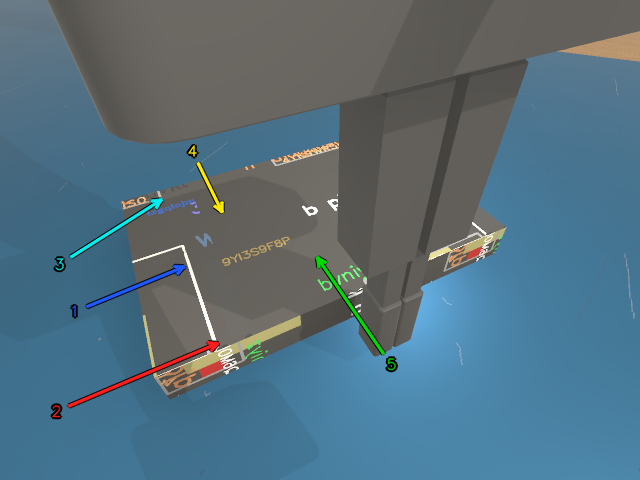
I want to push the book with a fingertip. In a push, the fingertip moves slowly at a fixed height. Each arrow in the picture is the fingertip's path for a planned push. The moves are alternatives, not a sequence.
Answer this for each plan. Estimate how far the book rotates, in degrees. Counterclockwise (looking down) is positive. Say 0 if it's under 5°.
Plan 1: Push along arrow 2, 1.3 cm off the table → 9
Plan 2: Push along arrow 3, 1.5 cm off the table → -13
